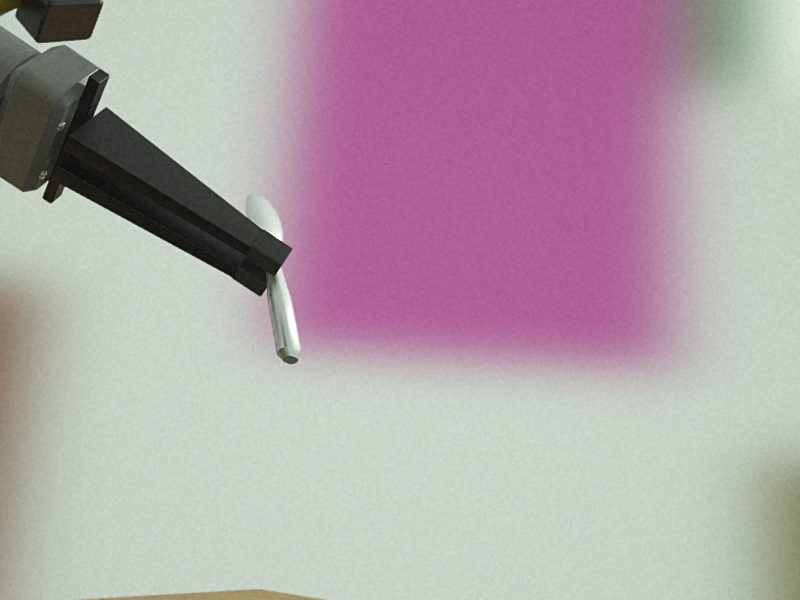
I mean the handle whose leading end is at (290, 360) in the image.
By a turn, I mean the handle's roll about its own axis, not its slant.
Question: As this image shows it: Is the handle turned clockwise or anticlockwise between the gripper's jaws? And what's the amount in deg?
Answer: 17 degrees clockwise

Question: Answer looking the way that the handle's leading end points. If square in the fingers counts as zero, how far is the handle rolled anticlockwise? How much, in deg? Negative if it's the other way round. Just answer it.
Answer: 17
